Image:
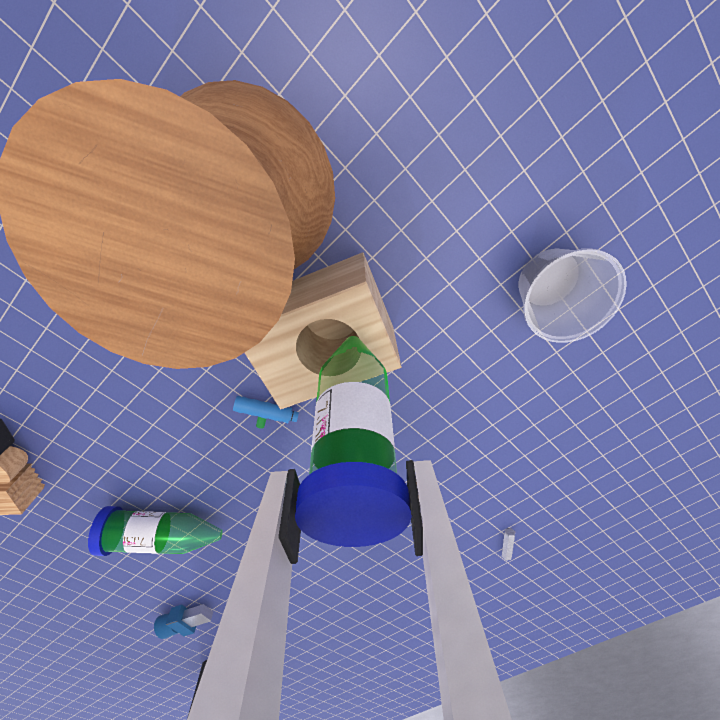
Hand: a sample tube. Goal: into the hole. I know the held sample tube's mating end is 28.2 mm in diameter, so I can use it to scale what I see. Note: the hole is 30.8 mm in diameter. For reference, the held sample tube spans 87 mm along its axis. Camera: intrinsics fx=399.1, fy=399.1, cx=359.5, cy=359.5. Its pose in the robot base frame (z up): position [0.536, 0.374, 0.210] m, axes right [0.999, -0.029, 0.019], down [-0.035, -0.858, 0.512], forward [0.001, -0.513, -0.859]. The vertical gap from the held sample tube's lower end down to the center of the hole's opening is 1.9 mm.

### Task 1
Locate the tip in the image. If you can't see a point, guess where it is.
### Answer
[353, 342]
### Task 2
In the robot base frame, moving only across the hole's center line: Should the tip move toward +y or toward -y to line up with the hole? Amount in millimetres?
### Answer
-y, 4.1 mm
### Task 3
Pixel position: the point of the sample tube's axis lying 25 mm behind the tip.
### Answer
[353, 378]
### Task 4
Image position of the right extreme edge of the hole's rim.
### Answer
[361, 350]
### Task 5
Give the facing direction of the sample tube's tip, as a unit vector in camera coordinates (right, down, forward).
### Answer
[-0.01, -0.63, 0.78]
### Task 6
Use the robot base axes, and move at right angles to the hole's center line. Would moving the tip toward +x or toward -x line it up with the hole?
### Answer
-x
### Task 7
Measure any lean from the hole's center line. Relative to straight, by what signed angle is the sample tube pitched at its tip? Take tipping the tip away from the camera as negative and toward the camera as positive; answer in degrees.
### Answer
+8.1°
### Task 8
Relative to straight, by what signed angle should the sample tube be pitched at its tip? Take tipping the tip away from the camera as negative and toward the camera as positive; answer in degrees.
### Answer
-8.1°
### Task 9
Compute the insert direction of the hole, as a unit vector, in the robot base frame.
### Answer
[0.00, 0.00, -1.00]
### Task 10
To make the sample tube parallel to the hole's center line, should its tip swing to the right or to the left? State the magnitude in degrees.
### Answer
Right, 0.2°
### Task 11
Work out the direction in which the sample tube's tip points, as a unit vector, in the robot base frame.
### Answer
[0.01, 0.14, -0.99]
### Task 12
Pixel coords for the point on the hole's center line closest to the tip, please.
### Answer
[328, 350]
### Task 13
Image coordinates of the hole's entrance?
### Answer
[328, 348]
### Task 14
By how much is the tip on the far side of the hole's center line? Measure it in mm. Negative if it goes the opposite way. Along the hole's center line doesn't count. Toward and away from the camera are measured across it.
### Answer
-5.2
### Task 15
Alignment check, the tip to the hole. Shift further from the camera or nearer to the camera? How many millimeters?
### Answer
Further, 5.2 mm
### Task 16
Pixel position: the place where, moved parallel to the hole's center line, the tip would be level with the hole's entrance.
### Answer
[353, 340]
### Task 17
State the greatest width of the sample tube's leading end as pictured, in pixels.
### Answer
15 px
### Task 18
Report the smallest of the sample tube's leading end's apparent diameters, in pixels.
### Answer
12 px
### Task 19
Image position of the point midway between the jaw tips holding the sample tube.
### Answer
[353, 478]
